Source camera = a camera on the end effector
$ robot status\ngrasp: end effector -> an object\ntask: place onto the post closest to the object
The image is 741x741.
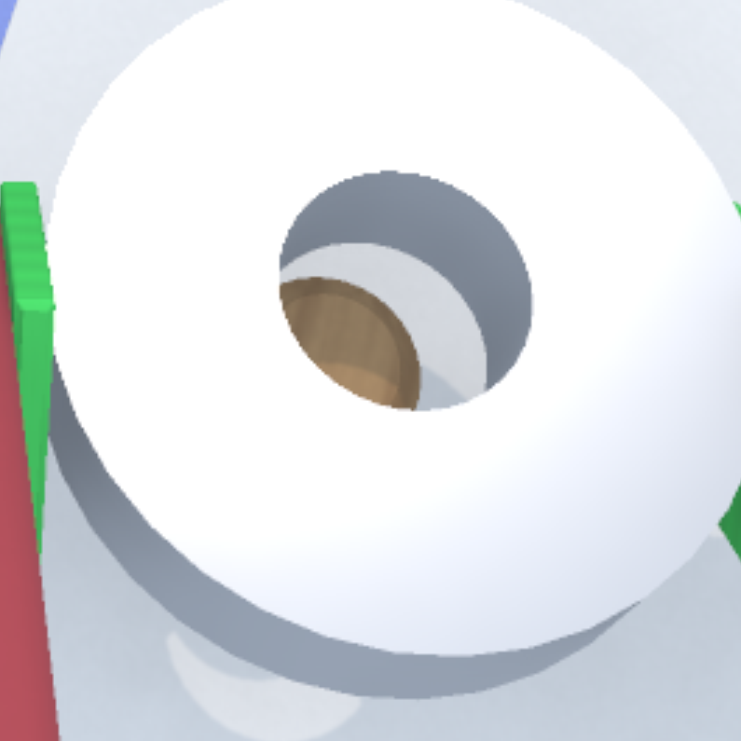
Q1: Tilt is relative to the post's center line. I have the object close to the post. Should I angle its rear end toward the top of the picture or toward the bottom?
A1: Bottom

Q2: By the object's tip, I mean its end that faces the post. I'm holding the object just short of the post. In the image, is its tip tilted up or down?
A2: Down

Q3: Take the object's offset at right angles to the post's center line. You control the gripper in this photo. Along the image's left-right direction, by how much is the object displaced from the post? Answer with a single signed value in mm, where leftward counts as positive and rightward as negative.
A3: -2.0 mm
